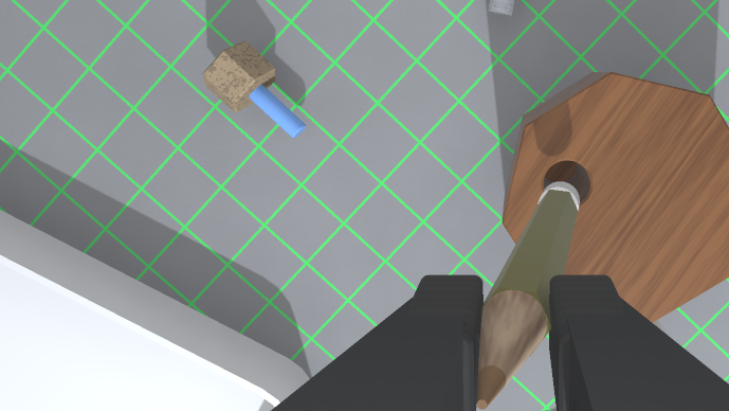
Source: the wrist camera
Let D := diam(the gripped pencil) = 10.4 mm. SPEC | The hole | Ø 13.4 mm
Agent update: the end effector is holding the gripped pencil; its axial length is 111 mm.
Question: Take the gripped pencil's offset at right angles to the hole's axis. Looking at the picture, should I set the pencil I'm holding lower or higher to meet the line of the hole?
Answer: higher
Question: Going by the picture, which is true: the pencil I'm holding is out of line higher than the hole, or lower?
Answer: lower
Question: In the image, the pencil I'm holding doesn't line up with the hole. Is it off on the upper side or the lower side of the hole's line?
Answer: lower
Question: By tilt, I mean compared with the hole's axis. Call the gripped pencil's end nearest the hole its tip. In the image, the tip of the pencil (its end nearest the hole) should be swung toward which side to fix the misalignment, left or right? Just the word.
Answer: left
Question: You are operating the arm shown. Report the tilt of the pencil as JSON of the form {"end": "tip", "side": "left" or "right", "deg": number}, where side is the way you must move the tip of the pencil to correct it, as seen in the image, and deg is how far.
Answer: {"end": "tip", "side": "left", "deg": 8}
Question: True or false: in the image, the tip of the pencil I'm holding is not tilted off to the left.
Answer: True
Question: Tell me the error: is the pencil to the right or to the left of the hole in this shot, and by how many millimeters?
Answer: To the left, 2 millimeters
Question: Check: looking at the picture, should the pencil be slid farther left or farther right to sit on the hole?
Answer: Farther right
